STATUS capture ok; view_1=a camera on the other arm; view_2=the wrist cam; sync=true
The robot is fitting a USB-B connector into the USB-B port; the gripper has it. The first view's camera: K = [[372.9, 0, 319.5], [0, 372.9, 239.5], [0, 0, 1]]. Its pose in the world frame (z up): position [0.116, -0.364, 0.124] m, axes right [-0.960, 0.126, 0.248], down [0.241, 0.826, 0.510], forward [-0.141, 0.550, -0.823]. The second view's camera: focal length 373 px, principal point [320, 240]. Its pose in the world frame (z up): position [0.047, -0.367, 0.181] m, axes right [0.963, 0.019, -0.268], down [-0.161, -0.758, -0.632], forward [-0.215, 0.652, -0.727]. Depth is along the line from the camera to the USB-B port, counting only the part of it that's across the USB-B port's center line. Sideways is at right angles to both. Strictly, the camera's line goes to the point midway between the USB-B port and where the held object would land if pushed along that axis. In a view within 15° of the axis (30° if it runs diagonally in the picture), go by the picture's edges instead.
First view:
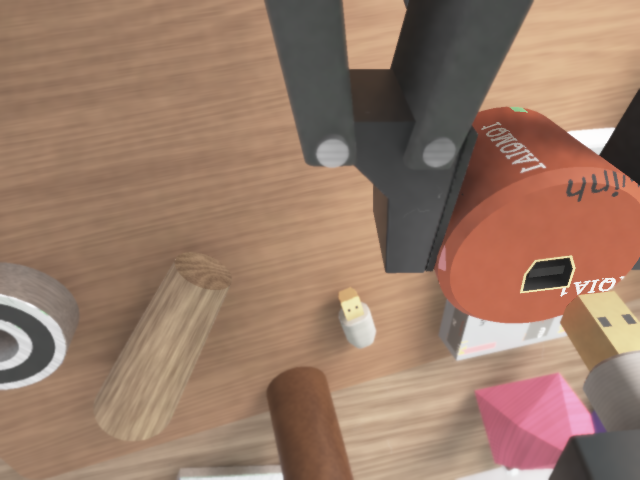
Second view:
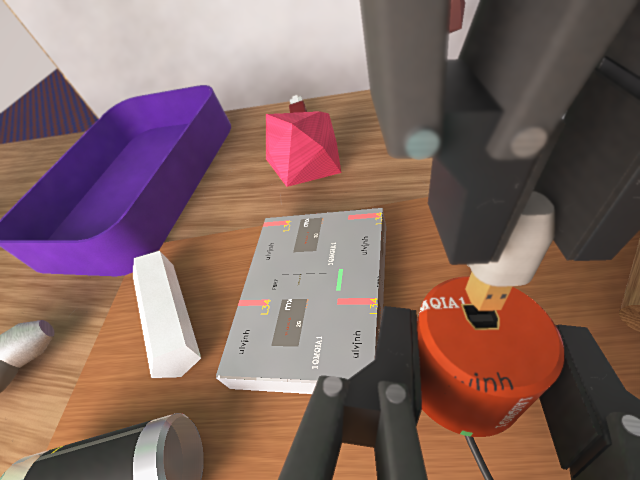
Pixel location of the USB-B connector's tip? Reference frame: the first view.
[588, 305]

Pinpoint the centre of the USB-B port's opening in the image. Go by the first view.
[548, 274]

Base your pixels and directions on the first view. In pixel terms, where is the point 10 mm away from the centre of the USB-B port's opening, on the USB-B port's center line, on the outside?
[577, 314]

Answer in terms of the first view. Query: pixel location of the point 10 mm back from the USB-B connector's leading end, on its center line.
[626, 358]

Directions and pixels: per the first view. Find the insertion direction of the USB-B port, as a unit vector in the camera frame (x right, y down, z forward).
[-0.01, -0.62, 0.79]

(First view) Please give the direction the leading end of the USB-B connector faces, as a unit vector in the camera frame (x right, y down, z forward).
[-0.02, -0.66, 0.75]

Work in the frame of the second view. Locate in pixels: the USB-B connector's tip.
[484, 299]

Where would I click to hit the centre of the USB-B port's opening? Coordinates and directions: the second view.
[481, 316]

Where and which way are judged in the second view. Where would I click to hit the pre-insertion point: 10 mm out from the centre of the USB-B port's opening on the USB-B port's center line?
[493, 294]

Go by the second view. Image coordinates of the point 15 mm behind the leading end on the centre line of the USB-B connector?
[502, 259]

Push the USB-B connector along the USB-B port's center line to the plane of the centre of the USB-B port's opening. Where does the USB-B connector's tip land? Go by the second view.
[475, 318]

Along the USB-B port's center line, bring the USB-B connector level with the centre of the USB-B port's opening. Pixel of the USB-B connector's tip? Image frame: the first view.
[561, 270]

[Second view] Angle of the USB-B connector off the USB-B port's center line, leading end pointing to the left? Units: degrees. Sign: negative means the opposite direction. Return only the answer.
-2

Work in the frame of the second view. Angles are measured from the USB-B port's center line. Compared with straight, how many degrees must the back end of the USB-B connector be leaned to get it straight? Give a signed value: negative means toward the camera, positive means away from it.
-2°
